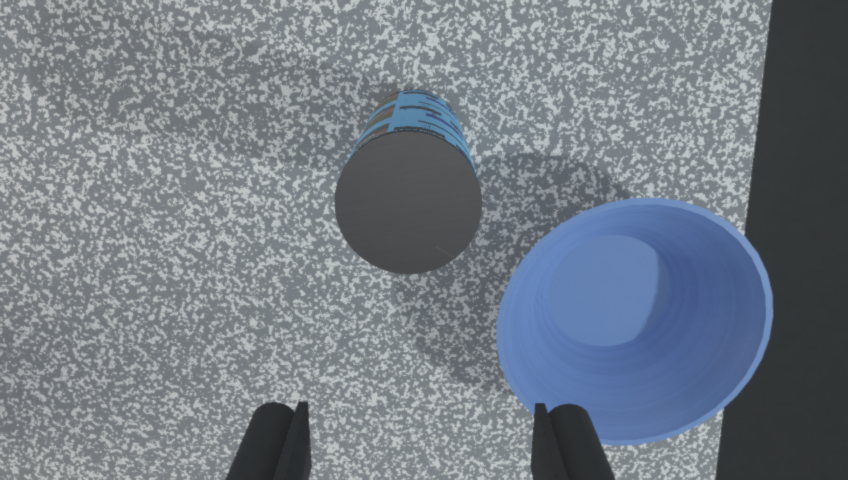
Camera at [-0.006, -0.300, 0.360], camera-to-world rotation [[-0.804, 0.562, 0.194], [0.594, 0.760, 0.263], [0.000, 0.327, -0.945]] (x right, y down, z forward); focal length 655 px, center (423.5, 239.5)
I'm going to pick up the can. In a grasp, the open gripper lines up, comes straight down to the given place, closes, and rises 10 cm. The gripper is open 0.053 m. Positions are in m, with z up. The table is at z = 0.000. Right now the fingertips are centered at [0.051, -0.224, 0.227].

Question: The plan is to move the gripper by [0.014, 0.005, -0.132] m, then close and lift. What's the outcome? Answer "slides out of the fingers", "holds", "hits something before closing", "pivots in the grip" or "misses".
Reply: misses

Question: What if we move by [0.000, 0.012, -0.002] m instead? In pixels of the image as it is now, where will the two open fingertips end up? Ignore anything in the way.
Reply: [342, 461] and [557, 462]
